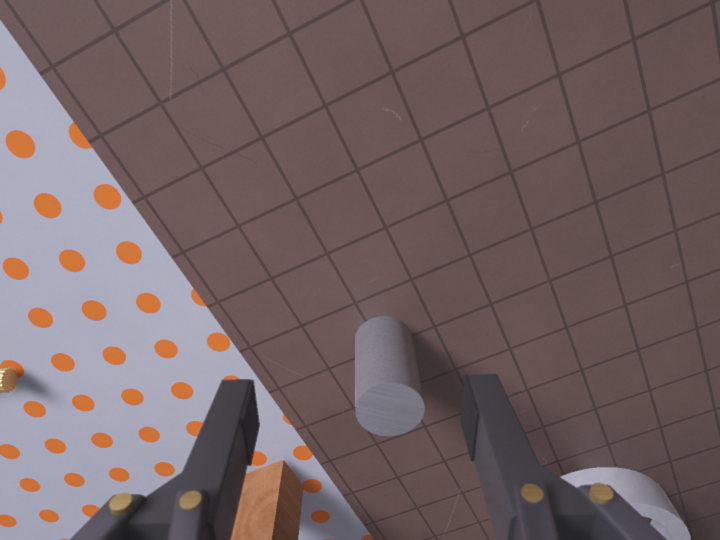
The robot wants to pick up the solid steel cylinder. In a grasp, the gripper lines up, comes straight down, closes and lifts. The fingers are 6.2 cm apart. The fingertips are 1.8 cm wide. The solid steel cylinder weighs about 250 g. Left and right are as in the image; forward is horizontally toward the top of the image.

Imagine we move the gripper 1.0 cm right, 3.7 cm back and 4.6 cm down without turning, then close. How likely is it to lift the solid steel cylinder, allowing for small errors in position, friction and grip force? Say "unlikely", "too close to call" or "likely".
likely

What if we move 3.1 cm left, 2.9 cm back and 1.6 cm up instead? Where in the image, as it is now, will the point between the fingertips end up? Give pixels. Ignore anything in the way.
(255, 512)

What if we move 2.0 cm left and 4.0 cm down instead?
(303, 326)
